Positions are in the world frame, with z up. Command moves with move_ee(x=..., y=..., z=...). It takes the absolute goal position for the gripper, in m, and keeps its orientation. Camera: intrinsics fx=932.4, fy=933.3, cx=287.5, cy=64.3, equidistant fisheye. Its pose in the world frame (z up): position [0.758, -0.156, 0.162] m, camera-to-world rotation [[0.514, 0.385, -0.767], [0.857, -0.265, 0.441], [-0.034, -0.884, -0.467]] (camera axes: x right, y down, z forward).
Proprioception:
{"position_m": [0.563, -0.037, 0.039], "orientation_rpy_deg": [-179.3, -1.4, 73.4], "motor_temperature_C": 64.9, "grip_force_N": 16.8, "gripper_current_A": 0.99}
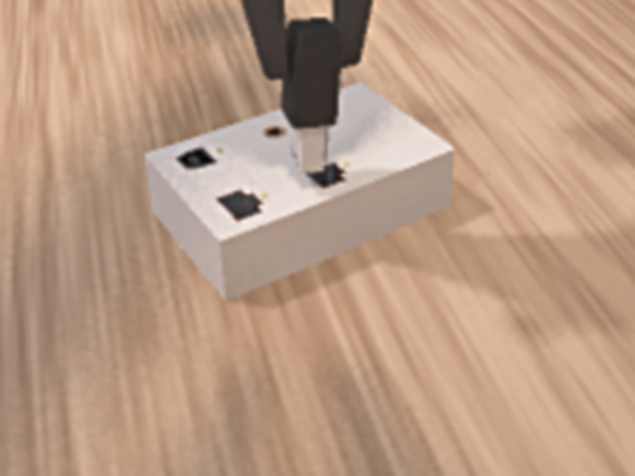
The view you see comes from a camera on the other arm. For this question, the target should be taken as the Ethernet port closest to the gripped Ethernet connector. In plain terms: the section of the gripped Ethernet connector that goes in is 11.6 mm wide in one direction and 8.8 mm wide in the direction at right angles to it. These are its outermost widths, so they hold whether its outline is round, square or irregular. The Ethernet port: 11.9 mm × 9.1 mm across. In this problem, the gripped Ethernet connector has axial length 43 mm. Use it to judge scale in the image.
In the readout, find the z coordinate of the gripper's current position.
0.039 m
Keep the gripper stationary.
move_ee(x=0.563, y=-0.037, z=0.039)
